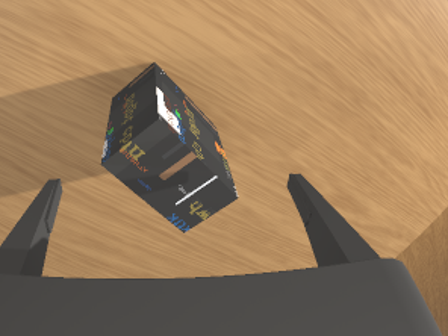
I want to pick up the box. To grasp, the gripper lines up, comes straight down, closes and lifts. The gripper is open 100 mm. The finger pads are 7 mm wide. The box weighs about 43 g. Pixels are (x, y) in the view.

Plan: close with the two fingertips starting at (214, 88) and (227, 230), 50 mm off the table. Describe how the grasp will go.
It slips out as the fingers close.
